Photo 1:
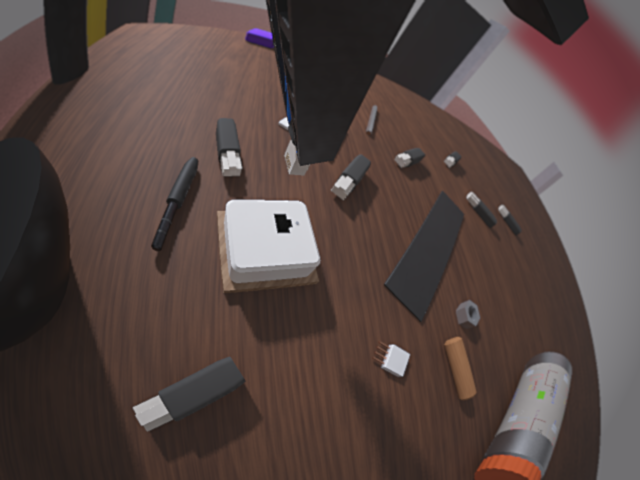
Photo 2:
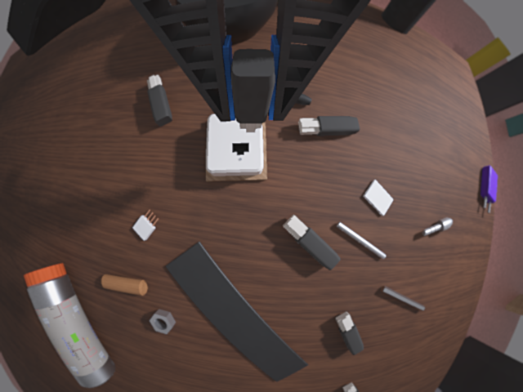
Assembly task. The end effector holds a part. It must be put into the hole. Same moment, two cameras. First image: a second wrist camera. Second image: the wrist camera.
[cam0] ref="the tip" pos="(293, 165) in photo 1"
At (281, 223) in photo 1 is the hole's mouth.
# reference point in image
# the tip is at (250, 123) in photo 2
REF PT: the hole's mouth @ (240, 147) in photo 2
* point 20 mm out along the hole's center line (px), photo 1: (293, 199)
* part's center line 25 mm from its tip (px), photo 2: (251, 101)
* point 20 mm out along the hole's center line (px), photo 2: (238, 138)
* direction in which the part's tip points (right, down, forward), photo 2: [-0.07, 0.06, 1.00]
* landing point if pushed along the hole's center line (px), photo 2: (250, 142)
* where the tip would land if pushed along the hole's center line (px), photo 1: (273, 211)
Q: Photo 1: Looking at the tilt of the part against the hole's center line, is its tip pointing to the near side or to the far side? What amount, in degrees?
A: 1 degree to the near side
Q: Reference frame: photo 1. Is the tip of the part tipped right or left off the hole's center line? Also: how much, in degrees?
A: 1 degree right
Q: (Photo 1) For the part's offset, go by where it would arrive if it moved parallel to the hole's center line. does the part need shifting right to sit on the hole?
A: yes
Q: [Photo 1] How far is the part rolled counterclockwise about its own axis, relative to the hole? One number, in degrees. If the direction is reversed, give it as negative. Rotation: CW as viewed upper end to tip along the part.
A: 0
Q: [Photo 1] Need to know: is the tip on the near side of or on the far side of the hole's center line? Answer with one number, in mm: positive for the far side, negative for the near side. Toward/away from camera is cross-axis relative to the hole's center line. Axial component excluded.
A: 5
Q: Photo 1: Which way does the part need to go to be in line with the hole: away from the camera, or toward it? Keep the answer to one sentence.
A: It needs to go toward the camera.
